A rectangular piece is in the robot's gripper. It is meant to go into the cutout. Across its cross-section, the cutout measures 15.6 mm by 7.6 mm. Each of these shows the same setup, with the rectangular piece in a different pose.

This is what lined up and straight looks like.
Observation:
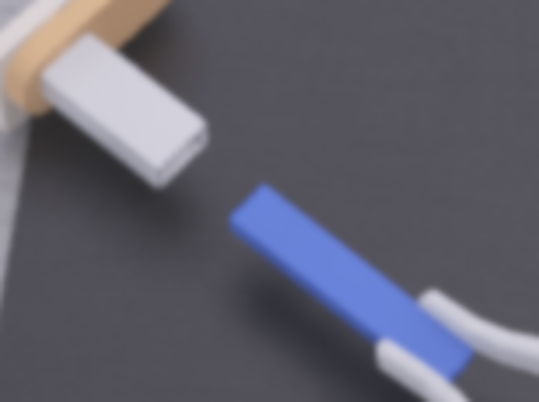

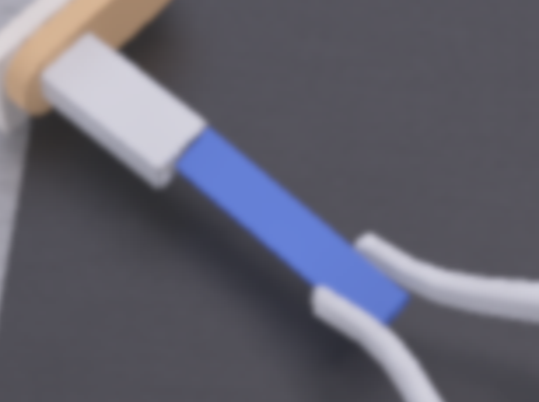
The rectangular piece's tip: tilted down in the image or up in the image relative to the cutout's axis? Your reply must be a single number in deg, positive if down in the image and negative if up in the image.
-2
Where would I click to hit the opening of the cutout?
(182, 156)
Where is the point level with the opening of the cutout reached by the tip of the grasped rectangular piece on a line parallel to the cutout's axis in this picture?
(192, 147)
